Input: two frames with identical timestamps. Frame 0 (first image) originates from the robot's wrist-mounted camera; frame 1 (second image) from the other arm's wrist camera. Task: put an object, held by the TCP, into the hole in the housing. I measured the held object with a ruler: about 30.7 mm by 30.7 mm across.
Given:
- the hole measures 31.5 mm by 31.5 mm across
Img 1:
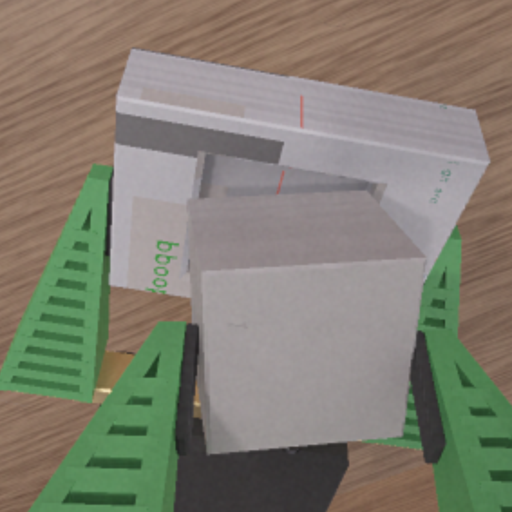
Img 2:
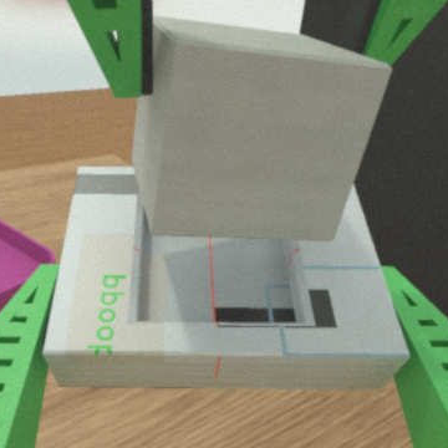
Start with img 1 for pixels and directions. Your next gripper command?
Tilt the object's rear end 11.3 deg to the left and 20.9 deg further from the camera, pivoting on its leading end. Twist it 8.8 deg clockwise, as seen from its rear end. Move the object 2.5 mm further from the camera. Then slide it straight in.
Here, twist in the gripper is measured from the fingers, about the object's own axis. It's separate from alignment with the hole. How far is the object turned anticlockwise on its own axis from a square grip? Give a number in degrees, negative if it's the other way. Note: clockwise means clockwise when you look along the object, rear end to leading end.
+1.5
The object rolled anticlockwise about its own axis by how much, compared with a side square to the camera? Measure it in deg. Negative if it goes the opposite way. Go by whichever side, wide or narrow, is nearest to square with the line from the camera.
-21.2
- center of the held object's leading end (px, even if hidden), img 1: (275, 275)
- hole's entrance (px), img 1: (274, 236)
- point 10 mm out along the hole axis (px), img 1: (273, 273)
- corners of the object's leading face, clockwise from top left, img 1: (190, 201), (362, 192), (350, 339), (195, 351)
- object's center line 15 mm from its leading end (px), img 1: (292, 316)
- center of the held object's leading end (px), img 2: (220, 198)
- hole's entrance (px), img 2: (216, 250)
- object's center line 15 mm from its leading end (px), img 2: (236, 119)
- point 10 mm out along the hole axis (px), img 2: (220, 218)
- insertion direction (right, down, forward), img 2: [0.01, 0.63, 0.77]
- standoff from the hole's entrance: 12.7 mm
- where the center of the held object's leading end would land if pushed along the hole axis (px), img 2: (216, 240)
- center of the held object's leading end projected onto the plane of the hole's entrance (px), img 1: (277, 226)
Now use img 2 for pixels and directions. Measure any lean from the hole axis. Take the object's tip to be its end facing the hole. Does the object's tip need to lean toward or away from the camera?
It needs to lean away from the camera.
